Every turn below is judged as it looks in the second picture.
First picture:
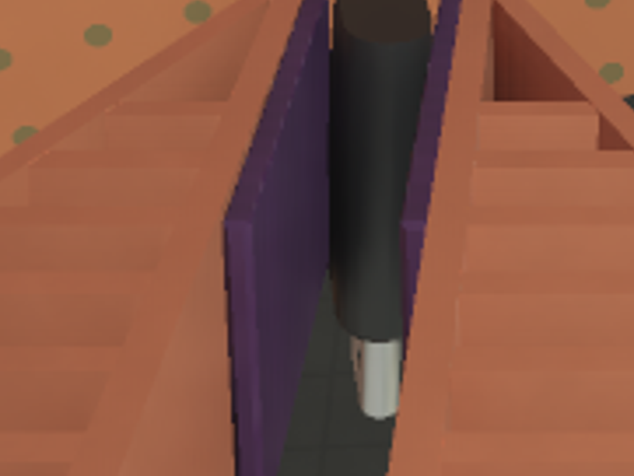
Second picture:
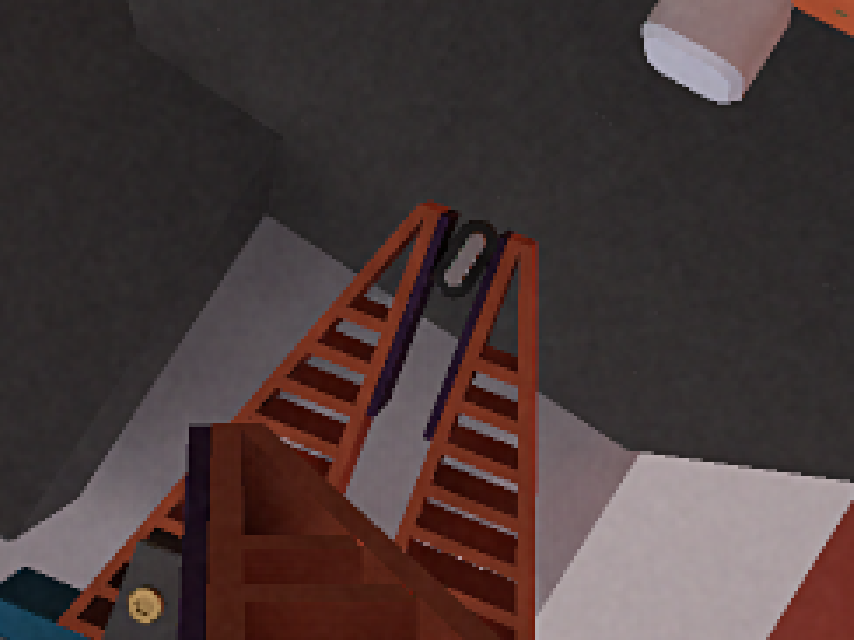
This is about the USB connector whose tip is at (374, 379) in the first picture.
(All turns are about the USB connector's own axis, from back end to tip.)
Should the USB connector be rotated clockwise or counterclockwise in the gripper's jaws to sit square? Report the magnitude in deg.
counterclockwise, 12 degrees

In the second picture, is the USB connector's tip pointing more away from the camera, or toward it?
toward

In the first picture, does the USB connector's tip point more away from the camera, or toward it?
away

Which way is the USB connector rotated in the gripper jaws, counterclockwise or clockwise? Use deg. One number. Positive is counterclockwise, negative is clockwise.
-12
